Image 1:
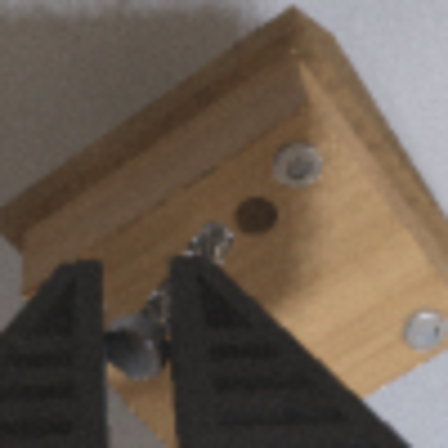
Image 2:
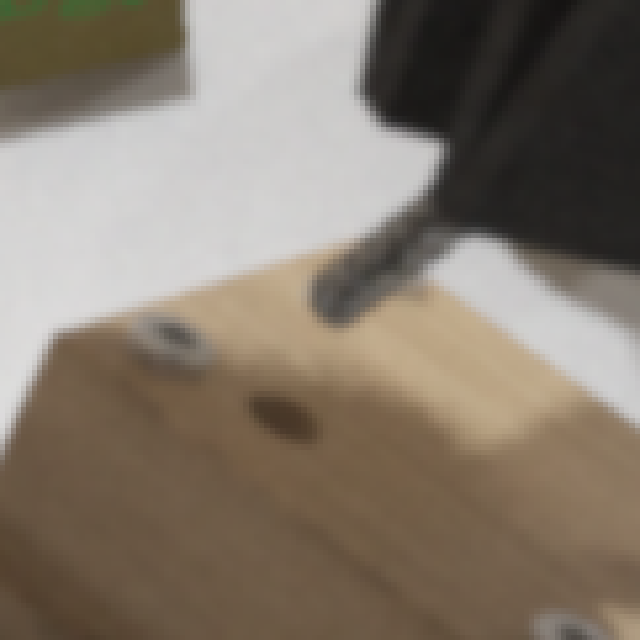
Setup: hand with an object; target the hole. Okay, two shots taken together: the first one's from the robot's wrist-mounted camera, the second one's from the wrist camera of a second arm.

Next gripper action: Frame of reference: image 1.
Tilt the object's rear end 29° right, pivoting on its leading end. Shift the object 4.7 mm right and 5.5 mm to the far side. Then guide it straight in.
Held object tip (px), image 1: (218, 235)
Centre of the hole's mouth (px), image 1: (255, 216)
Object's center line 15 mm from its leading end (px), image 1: (162, 311)
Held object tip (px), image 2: (329, 302)
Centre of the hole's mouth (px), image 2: (285, 418)
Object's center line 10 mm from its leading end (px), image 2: (431, 226)
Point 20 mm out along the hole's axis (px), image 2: (414, 159)
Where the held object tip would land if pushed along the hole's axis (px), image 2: (250, 460)
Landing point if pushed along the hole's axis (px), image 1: (210, 185)

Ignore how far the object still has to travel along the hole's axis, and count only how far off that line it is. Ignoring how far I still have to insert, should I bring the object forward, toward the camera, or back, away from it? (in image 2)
I should bring it back.

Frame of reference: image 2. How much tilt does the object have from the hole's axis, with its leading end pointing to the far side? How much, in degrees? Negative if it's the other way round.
21

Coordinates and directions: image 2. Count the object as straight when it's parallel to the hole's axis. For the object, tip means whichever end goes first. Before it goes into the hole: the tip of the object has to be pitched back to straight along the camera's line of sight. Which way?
Toward the lens
